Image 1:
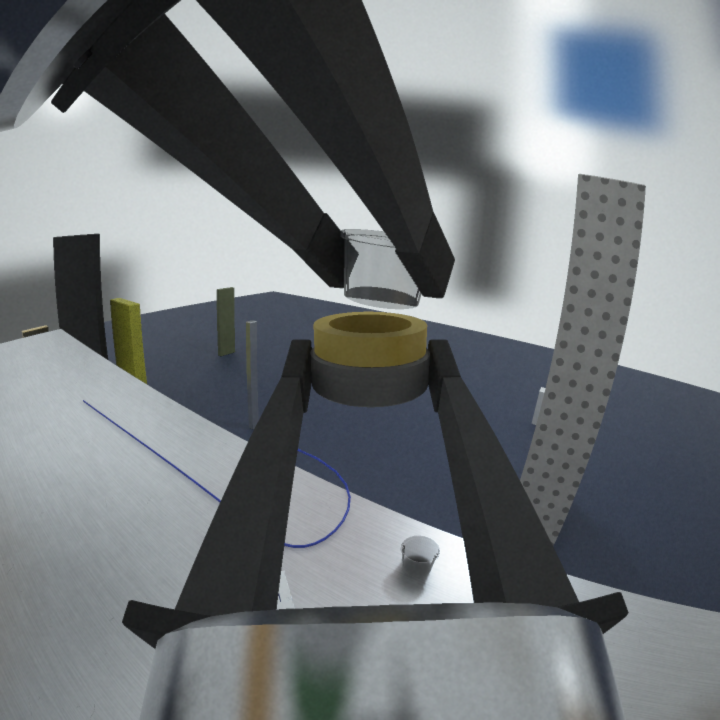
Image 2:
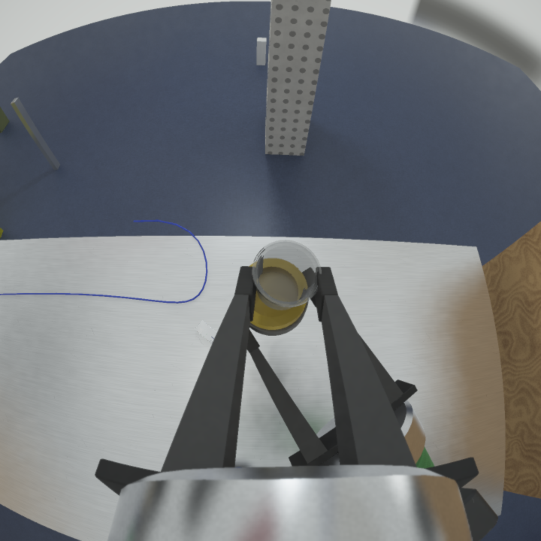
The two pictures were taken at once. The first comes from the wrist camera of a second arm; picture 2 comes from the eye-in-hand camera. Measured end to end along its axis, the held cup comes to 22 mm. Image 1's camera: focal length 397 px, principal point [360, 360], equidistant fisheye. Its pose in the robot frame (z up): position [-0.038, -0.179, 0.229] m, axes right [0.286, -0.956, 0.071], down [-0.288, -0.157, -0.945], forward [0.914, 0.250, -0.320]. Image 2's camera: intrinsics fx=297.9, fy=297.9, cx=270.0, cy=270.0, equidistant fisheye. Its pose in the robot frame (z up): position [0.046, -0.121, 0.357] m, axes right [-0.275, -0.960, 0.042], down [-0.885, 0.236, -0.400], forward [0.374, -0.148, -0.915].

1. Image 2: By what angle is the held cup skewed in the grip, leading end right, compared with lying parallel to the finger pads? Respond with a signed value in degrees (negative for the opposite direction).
-8

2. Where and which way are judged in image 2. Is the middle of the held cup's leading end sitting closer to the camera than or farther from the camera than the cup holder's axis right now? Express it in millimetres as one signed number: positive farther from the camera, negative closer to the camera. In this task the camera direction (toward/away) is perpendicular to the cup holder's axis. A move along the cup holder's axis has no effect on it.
-0.3

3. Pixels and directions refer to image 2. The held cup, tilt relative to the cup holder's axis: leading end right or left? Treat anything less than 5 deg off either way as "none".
Left

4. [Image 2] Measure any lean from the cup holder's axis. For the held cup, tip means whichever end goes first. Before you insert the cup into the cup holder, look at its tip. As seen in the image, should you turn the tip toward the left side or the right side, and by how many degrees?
The right side, 8 degrees

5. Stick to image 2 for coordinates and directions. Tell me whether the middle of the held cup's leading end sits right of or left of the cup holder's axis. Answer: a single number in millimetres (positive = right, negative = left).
4.8

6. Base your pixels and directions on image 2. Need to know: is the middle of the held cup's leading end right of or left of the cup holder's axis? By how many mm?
4.8 mm right
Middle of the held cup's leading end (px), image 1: [381, 298]
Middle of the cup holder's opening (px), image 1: [370, 322]
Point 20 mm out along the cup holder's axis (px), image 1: [370, 268]
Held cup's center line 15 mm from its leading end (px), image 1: [387, 256]
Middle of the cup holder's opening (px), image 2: [272, 291]
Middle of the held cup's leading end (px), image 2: [280, 286]
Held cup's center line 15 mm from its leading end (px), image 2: [285, 276]
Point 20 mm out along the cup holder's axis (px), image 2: [271, 279]
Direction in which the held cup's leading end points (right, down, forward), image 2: [-0.12, 0.36, 0.93]
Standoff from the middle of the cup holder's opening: 9.8 mm
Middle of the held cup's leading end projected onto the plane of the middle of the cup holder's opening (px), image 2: [280, 291]
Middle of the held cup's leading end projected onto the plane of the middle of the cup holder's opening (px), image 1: [381, 324]

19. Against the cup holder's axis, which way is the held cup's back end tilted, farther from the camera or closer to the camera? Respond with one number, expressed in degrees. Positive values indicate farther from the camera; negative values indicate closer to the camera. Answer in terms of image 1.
-5

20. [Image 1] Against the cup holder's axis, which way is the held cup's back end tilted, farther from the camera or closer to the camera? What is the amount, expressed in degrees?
5 deg closer
